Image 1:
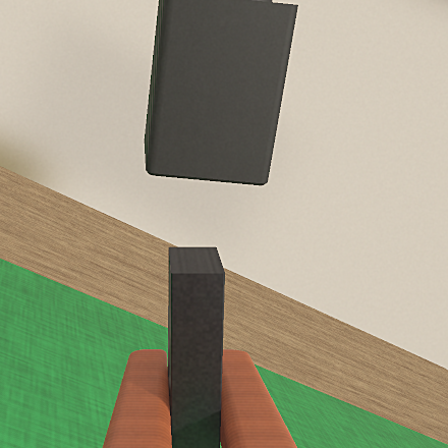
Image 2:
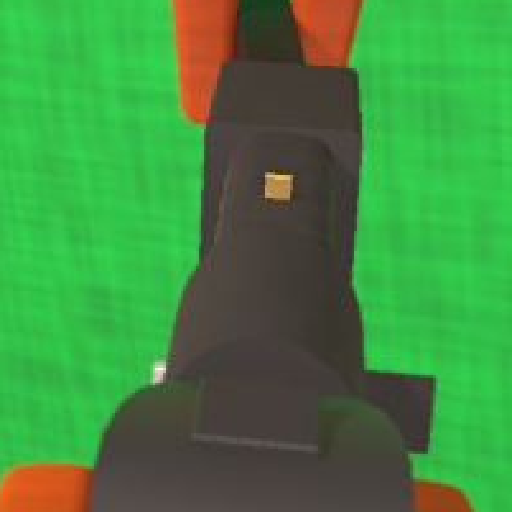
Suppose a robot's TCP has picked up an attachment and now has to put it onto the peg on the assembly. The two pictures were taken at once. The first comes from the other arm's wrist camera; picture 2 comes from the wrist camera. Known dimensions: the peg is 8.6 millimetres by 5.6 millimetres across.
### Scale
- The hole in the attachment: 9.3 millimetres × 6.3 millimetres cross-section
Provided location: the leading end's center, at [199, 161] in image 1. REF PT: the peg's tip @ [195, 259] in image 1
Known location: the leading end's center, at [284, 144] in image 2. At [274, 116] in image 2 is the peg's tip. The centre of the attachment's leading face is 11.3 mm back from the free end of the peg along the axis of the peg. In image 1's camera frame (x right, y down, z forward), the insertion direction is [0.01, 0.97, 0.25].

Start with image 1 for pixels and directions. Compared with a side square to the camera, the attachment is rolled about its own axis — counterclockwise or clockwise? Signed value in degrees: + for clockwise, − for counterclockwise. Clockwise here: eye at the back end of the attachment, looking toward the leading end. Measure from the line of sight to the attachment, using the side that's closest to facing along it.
-7.4
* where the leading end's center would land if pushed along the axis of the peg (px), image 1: [197, 266]
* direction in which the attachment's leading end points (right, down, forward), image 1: [-0.09, 0.94, 0.32]
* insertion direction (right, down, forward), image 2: [0.06, -0.36, 0.93]
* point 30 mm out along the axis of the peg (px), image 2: [302, 278]
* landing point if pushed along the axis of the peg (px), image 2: [274, 93]
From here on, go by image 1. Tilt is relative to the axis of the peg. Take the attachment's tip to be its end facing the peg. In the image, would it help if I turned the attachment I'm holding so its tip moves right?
Yes
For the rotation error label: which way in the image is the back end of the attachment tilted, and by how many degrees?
Right, 6.5°
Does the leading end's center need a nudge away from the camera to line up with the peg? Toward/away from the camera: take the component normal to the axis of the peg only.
yes
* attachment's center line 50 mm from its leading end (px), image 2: [257, 468]
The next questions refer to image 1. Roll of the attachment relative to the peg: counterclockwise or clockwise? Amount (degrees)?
counterclockwise, 1.2°
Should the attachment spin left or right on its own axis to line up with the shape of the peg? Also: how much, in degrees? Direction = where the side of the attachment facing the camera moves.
left, 1.2°
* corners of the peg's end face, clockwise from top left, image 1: [168, 247], [216, 246], [225, 273], [171, 273]
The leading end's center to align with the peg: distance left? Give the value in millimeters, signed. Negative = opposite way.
0.3
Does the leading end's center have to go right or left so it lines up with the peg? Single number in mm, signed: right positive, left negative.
-0.3
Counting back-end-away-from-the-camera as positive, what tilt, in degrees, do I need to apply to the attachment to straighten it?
3.3 degrees
